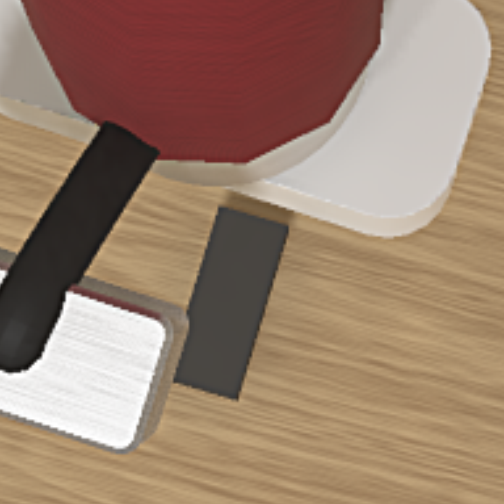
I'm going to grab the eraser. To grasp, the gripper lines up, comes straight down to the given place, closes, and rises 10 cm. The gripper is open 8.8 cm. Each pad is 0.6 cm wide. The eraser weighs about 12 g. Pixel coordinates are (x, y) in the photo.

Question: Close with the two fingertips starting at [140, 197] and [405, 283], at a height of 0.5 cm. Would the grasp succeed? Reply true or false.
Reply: true
